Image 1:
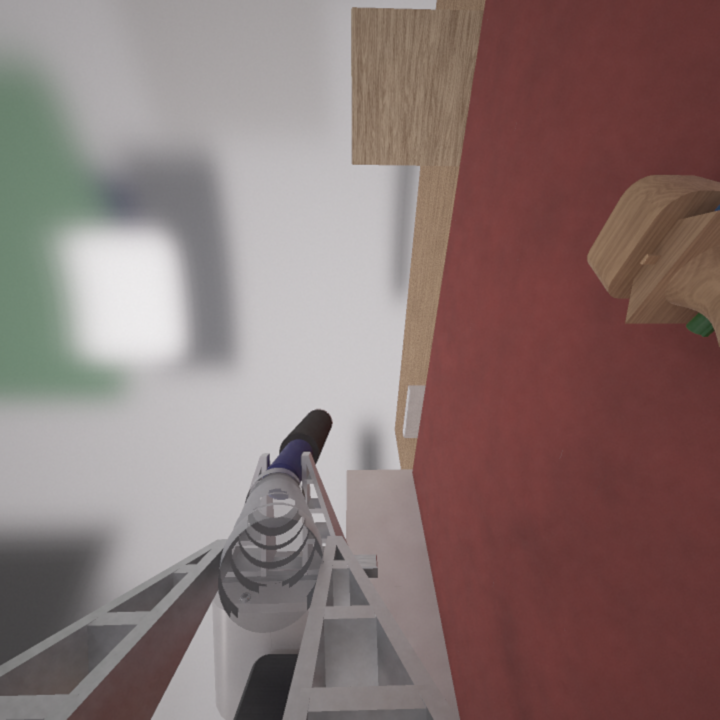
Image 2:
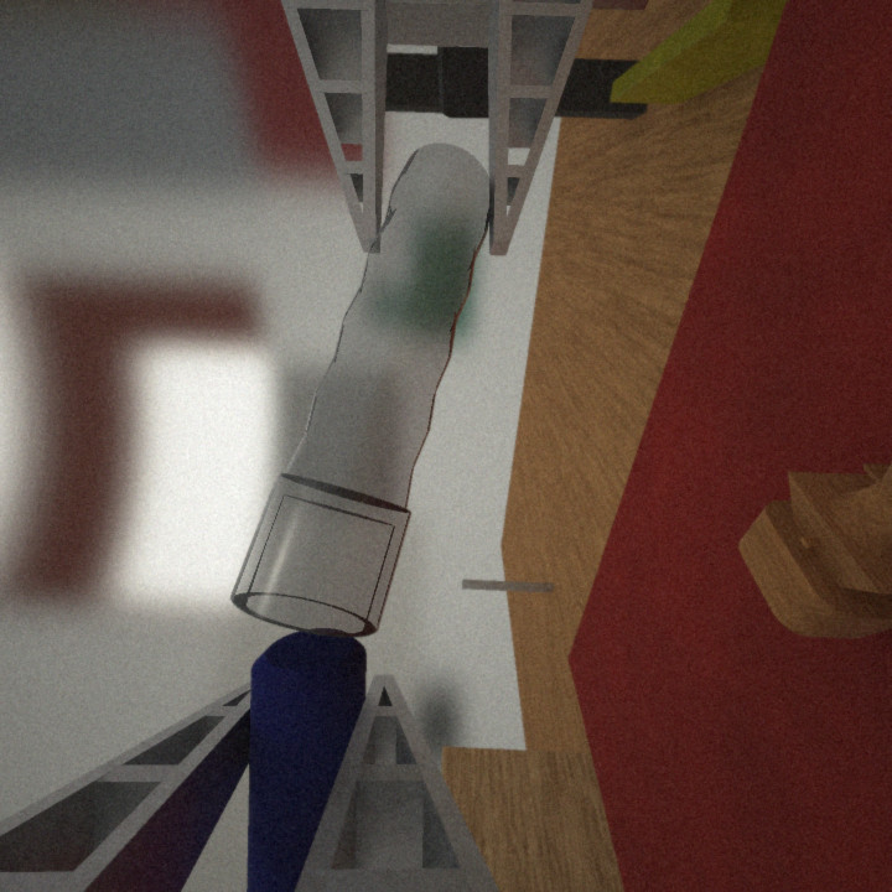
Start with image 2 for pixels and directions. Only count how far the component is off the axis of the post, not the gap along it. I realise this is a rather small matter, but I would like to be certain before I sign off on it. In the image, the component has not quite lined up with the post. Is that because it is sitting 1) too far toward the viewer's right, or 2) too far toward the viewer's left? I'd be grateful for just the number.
2
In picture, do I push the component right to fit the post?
Yes
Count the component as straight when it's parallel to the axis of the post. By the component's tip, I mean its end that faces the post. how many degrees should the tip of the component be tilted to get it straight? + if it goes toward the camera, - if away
-9°
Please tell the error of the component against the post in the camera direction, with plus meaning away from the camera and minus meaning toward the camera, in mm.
-2.5 mm
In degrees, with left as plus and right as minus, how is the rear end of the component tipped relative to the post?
-18°
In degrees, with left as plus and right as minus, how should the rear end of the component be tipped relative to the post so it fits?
+18°
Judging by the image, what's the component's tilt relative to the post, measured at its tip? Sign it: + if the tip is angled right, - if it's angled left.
-18°
